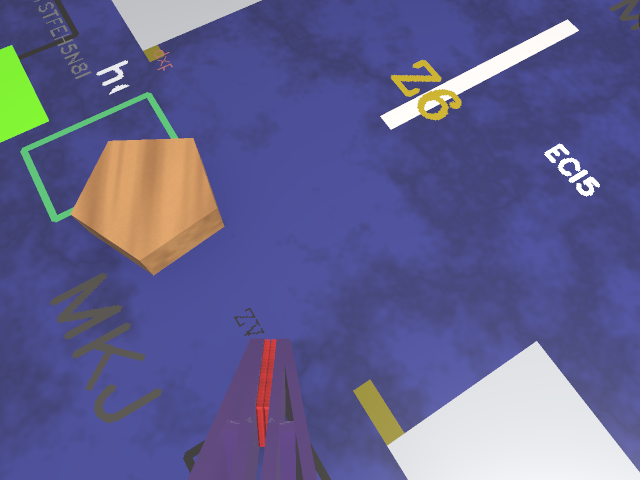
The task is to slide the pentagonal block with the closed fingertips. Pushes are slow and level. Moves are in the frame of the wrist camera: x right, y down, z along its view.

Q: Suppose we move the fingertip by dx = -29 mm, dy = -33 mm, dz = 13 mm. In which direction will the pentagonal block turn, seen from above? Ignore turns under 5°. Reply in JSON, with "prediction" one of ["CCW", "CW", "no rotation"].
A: {"prediction": "no rotation"}

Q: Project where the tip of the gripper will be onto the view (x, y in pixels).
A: (172, 228)

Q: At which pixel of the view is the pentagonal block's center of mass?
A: (152, 200)

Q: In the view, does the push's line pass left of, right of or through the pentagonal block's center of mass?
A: Through it
